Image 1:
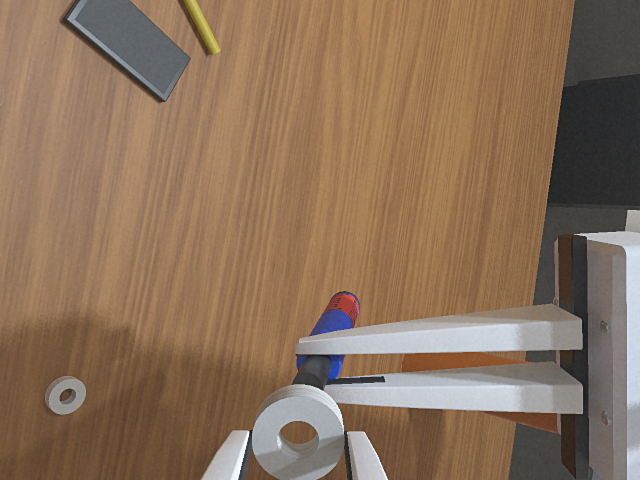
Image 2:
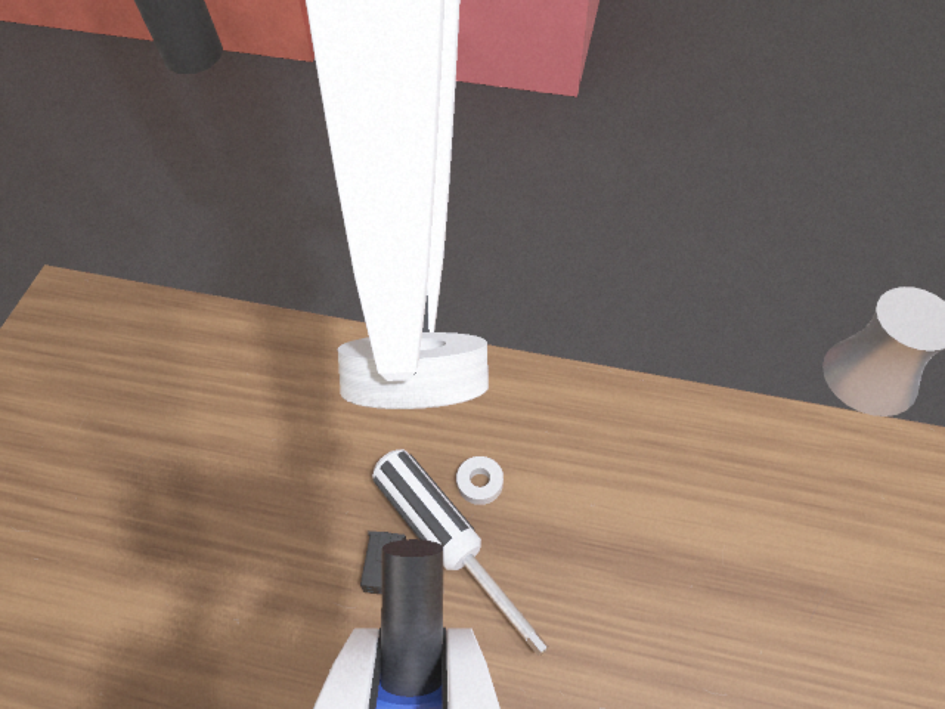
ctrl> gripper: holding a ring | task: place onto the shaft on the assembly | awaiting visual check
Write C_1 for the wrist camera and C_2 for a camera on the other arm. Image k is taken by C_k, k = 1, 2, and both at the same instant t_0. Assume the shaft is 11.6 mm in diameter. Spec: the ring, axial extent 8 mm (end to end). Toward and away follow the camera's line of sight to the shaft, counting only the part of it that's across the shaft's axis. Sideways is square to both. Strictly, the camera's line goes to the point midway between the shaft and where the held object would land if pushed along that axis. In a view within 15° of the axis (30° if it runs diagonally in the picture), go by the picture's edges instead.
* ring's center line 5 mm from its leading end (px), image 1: (298, 434)

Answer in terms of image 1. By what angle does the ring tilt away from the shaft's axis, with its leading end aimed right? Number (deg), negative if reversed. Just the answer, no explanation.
-10
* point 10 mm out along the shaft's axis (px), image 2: (413, 495)
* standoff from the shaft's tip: 30.0 mm

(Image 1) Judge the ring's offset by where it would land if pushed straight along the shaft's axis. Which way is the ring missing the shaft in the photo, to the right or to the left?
It's missing it to the right.

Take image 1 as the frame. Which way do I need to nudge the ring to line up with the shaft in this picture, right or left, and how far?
Left, 2.5 mm
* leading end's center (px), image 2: (415, 390)

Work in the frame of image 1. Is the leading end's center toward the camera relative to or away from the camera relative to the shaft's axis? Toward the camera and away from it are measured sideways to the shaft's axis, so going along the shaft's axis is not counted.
toward

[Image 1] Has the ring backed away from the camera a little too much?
No
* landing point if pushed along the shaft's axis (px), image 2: (412, 552)
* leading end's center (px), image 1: (299, 425)
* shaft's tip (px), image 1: (307, 387)
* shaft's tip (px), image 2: (413, 547)
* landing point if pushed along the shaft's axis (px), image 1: (314, 387)

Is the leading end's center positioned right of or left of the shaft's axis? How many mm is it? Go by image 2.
0.0 mm
